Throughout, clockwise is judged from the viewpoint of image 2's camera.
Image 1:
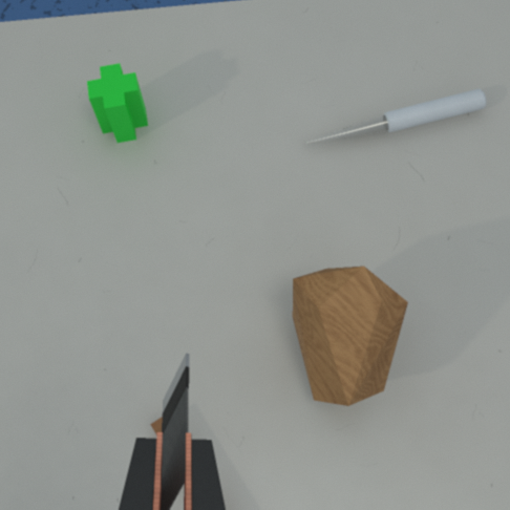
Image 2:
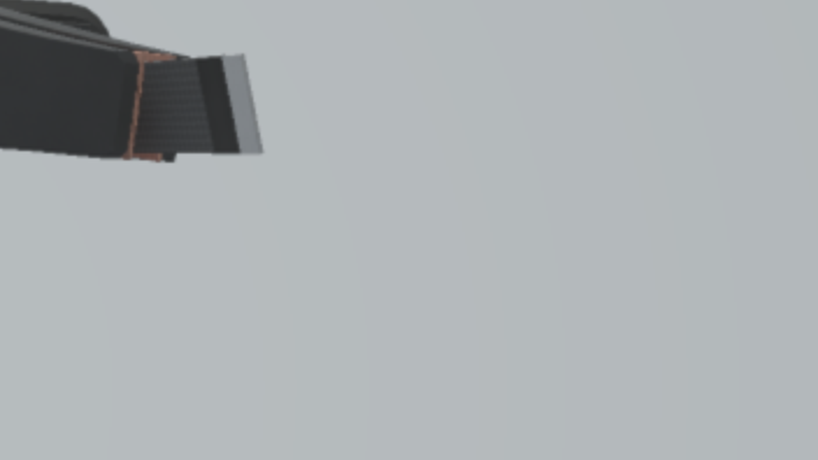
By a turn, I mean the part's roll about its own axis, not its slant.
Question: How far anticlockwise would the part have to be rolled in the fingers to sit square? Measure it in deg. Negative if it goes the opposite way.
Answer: -19.2
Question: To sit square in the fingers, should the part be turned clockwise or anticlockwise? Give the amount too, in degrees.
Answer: clockwise, 19.2°
